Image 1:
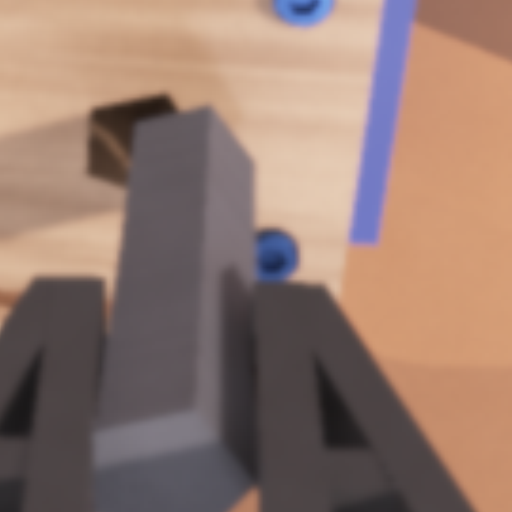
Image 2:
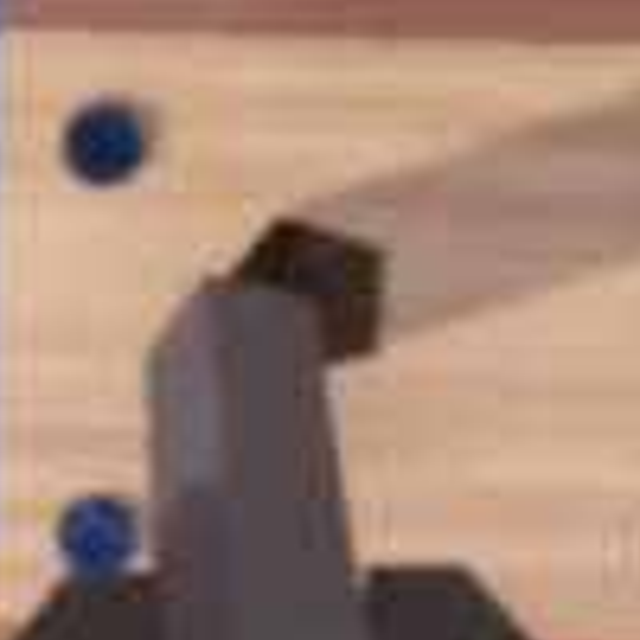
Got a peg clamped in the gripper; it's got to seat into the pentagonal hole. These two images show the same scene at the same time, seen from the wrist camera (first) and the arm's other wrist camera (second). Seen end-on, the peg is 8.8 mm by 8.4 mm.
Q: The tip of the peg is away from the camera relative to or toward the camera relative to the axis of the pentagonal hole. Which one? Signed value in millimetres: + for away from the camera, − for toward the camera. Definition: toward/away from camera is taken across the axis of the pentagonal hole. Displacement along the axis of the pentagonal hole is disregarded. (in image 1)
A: -1

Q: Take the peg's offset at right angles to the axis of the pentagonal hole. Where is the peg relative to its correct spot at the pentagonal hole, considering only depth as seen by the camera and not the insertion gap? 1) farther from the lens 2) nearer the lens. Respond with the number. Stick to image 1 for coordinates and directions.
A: 2

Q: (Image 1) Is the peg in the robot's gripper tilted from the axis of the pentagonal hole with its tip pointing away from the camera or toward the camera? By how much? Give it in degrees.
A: 3° away

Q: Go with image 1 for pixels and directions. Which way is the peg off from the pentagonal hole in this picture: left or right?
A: right

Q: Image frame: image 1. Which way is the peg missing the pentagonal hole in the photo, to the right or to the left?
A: It's missing it to the right.

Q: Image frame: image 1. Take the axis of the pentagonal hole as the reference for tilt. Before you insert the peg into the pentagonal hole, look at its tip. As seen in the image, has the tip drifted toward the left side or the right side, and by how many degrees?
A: The right side, 2 degrees

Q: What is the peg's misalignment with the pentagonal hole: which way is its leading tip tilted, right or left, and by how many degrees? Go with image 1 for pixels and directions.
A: Right, 2 degrees
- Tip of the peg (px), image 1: (189, 159)
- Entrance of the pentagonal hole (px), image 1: (141, 145)
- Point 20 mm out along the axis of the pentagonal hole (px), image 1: (134, 305)
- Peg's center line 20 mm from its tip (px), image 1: (178, 310)
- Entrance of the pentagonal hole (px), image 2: (304, 299)
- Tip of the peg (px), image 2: (237, 353)
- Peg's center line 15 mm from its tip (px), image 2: (254, 500)
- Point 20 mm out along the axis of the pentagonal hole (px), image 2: (320, 468)
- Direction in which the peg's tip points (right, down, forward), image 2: [0.04, -0.37, 0.93]
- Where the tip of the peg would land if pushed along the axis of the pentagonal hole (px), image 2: (236, 323)
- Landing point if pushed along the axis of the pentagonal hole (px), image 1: (189, 133)

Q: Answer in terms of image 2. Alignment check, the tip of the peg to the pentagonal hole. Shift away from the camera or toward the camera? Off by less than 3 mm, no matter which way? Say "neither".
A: neither

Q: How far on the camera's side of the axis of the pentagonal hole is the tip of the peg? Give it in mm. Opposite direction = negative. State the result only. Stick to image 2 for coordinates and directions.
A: -1
